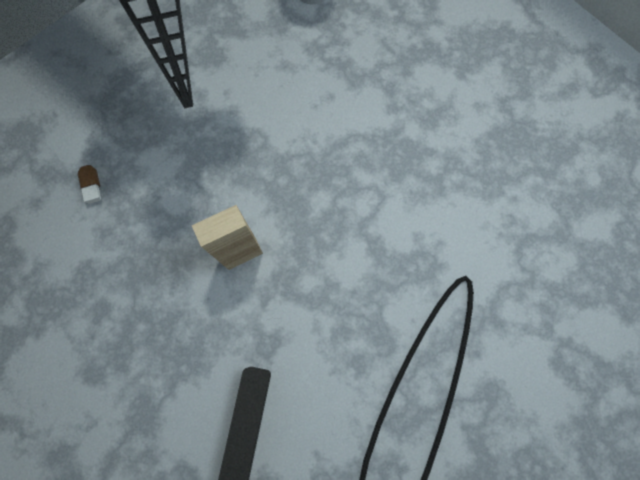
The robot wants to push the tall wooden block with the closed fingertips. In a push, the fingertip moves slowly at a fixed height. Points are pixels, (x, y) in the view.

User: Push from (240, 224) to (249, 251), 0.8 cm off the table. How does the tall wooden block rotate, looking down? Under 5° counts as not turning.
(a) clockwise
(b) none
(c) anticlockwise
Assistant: a
